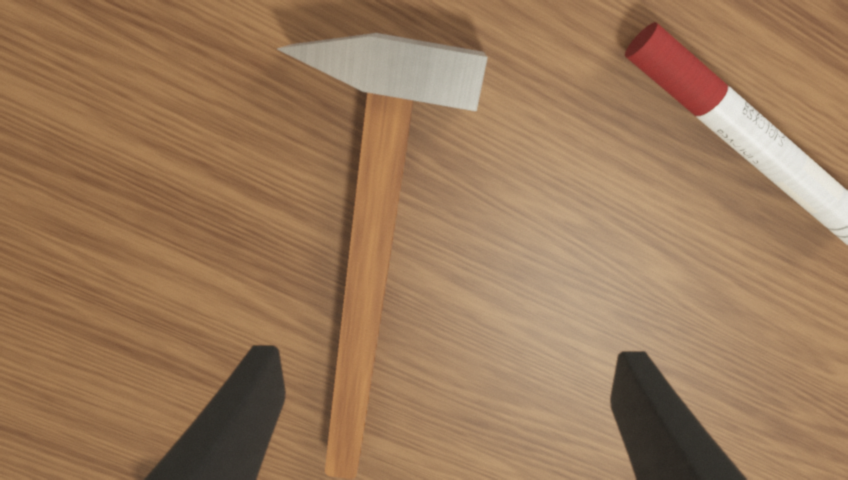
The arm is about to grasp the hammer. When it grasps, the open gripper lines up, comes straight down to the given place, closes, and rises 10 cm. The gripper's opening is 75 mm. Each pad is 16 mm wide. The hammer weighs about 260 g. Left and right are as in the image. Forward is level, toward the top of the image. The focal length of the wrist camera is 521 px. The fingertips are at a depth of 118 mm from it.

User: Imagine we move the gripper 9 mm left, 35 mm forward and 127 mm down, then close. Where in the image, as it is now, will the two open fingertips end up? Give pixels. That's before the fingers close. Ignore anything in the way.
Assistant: [339, 108] and [517, 107]

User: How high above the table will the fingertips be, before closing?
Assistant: 12 mm

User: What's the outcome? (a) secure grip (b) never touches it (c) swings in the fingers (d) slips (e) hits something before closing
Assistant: a

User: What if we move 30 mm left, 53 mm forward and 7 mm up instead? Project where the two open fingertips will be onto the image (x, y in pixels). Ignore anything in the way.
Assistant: [68, 154] and [492, 154]

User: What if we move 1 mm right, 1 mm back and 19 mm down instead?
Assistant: [306, 328] and [594, 332]
